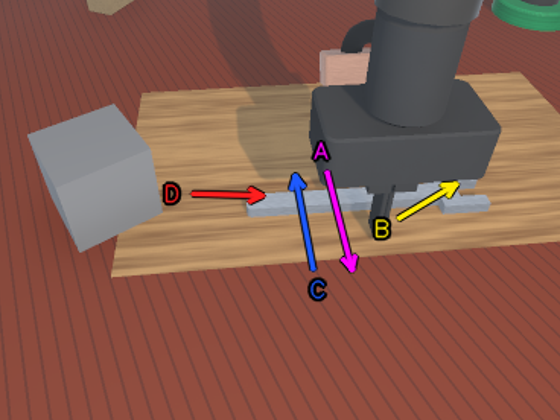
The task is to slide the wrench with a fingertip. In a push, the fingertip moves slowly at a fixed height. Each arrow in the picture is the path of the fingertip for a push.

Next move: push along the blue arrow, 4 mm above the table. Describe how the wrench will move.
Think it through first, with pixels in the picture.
The push goes from (313, 269) to (295, 175).
In the picture, it goes mostly up.
The center of mass is at (375, 197).
The push's line passes left of the center of mass.
Pushing up, left of the center of mass, turns it clockwise.
Answer: It slides, and turns clockwise by about 25° (seen from above).
